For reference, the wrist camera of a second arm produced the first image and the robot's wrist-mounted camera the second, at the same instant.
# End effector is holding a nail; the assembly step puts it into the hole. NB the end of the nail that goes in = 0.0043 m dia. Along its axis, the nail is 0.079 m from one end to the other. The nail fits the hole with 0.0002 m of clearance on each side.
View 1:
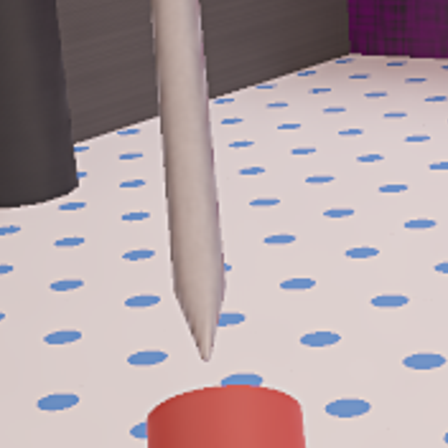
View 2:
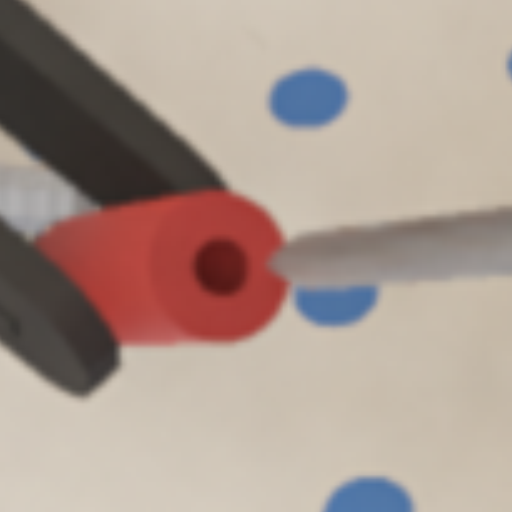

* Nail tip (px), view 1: (206, 359)
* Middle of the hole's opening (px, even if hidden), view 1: (224, 417)
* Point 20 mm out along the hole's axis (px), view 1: (205, 197)
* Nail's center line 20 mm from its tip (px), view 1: (187, 150)
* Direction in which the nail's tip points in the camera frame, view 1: [0.08, 0.92, -0.39]
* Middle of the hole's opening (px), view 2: (221, 267)
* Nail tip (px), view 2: (269, 264)
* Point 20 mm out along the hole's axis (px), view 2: (343, 254)
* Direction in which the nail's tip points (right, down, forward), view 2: [-0.60, -0.01, 0.80]
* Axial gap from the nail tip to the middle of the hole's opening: 6 mm
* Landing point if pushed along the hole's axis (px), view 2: (238, 267)
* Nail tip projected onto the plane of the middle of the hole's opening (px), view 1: (211, 423)
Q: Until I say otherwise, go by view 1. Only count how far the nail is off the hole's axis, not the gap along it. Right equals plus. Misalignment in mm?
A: -1 mm
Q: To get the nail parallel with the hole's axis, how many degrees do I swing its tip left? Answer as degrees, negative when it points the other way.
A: 0
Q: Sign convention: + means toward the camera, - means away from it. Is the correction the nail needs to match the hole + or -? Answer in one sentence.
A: The correction is +.
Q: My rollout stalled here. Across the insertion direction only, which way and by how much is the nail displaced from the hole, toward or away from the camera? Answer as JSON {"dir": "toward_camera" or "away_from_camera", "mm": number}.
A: {"dir": "away_from_camera", "mm": 1}
